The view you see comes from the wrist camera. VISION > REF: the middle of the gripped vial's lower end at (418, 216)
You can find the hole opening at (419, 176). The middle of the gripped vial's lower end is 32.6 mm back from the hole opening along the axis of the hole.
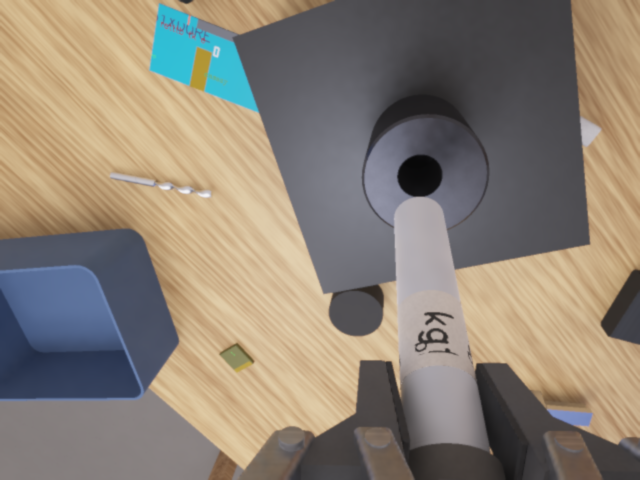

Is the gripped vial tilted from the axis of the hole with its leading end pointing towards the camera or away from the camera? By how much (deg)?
towards, 12°
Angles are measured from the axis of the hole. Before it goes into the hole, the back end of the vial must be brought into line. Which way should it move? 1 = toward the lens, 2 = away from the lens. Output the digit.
1
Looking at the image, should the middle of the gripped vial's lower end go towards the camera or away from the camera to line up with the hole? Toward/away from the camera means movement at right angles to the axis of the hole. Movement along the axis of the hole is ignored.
towards
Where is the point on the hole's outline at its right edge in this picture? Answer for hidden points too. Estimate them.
(442, 173)
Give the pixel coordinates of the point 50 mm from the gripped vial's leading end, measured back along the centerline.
(429, 312)
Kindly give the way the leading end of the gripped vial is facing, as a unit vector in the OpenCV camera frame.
[0.10, -0.60, 0.80]
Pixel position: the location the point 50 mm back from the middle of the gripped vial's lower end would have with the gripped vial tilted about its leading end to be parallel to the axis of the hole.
(425, 284)
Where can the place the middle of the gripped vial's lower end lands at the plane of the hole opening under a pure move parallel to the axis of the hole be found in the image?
(415, 188)
